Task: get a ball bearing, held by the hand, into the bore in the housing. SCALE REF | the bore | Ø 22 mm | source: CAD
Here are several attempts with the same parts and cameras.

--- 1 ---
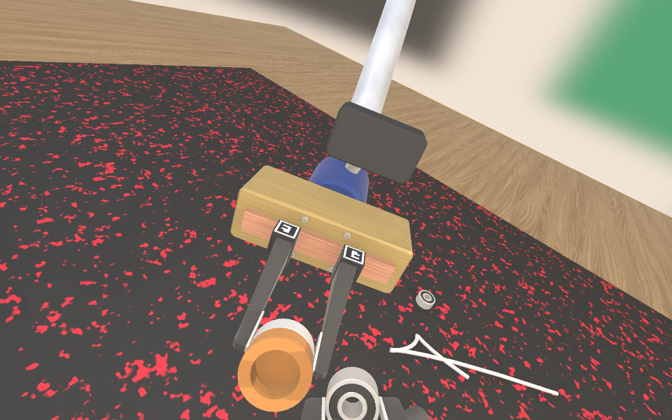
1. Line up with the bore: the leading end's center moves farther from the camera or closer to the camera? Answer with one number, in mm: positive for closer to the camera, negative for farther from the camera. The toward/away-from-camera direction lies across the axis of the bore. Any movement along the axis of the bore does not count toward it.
1.0

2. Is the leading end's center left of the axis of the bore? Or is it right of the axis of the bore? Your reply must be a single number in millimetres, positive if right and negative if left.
33.6

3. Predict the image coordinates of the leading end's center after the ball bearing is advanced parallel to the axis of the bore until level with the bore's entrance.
[350, 380]

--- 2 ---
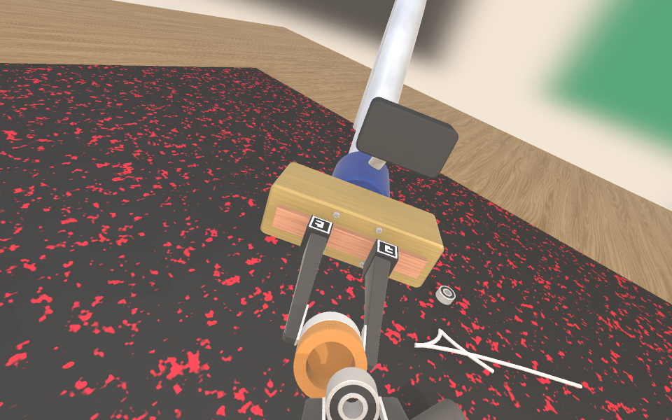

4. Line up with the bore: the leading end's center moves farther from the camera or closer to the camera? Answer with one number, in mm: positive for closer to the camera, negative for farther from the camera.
7.4

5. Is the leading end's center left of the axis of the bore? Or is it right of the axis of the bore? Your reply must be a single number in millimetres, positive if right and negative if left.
8.0

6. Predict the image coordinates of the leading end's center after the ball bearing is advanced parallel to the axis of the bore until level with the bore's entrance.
[349, 380]

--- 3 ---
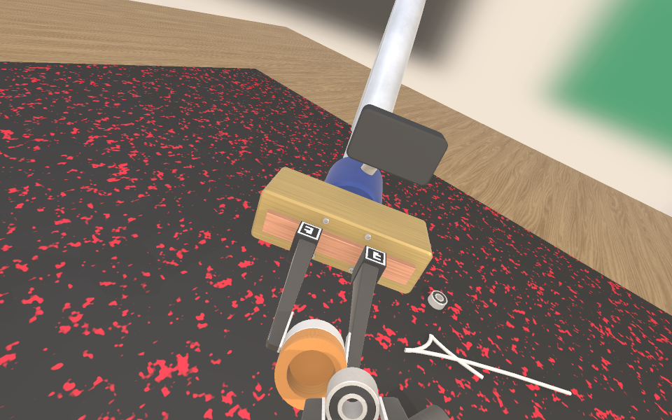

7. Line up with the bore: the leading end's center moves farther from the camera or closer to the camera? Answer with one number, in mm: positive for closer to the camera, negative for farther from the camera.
2.6

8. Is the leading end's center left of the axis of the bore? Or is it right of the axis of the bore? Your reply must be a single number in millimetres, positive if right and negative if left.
17.6

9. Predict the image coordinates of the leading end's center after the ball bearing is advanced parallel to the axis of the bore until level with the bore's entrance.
[350, 377]

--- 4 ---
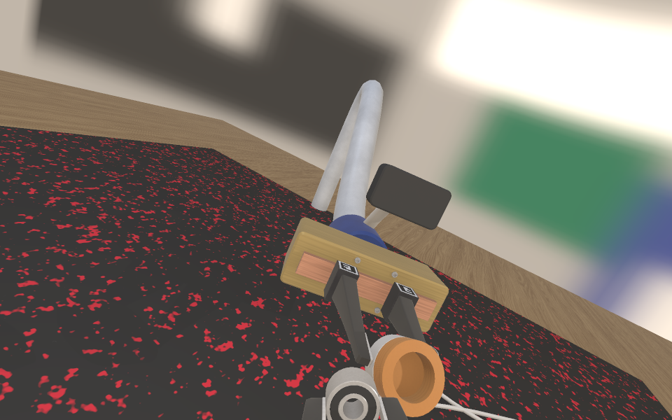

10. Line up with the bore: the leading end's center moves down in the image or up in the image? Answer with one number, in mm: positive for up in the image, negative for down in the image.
1.7

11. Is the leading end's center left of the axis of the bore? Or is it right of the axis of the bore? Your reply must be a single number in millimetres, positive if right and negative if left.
-34.2

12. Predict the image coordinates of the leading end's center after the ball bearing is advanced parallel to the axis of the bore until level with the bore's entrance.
[345, 386]

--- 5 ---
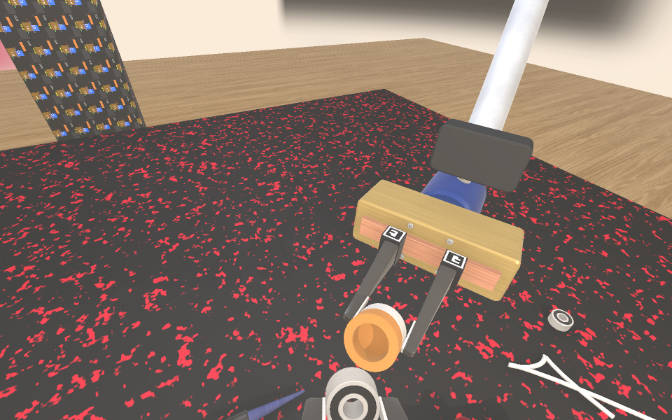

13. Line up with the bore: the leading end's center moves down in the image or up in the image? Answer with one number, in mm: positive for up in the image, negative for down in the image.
0.7

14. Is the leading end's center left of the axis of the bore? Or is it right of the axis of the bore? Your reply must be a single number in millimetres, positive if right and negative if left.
7.4

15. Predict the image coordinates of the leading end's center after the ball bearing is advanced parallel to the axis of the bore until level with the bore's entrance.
[382, 345]

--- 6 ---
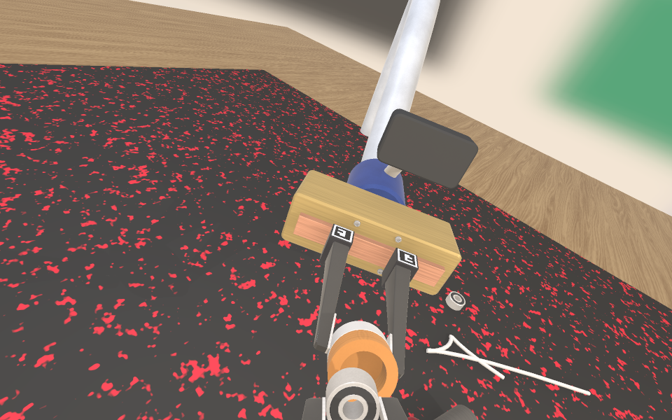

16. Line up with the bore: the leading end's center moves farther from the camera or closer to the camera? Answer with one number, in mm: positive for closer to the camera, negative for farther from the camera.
-1.4

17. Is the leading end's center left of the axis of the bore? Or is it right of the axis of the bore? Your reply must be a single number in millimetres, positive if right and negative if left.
-6.4

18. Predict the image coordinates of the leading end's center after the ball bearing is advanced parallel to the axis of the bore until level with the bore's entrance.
[348, 374]

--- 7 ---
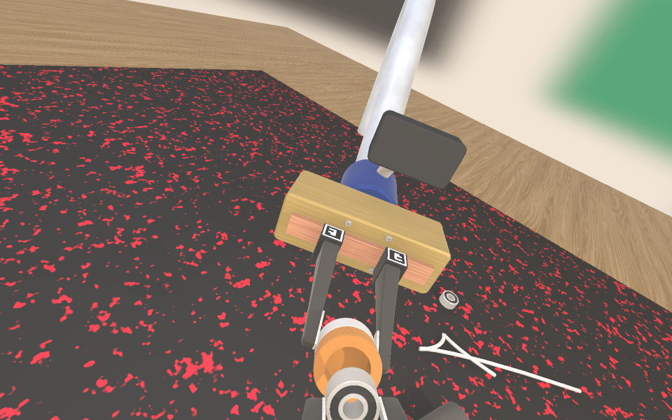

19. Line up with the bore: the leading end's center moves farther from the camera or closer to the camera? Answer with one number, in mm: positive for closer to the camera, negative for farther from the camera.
0.0

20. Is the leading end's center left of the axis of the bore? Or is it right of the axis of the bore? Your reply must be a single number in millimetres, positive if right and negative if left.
0.0

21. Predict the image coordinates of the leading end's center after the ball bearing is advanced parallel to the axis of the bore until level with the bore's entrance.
[348, 369]

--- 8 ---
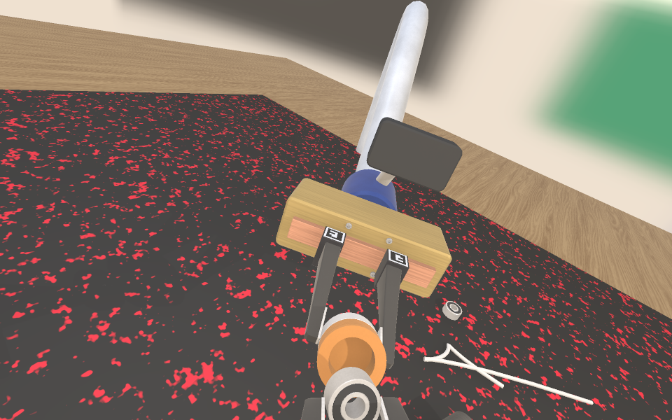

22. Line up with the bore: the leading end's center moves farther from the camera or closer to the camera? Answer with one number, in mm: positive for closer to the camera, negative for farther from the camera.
5.7

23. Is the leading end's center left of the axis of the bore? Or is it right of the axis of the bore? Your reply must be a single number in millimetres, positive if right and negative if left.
-3.6

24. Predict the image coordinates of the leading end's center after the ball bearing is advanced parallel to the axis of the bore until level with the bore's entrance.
[346, 375]
